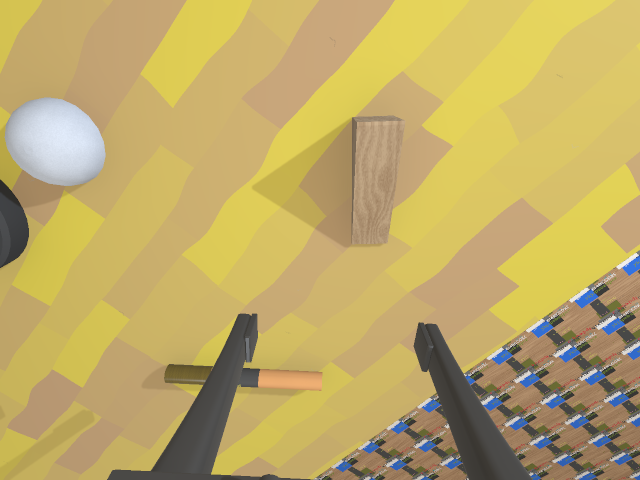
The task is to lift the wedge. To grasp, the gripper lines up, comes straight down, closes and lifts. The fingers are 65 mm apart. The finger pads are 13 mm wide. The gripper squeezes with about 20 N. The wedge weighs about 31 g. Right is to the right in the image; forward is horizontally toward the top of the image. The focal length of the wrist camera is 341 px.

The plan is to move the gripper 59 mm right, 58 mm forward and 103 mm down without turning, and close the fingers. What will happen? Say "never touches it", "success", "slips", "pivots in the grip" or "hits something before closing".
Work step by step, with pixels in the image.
Open fingertips: (377, 142) and (483, 148)
Their height above the table: 24 mm
Way in: a finger hits the wedge at (378, 134).
Answer: hits something before closing

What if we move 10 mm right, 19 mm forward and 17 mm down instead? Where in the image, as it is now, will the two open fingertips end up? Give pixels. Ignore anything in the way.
(284, 264) and (434, 273)

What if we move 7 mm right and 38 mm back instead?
(279, 393) and (421, 400)

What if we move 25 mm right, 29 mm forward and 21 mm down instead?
(319, 241) and (469, 249)

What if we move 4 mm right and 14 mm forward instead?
(264, 297) and (429, 306)
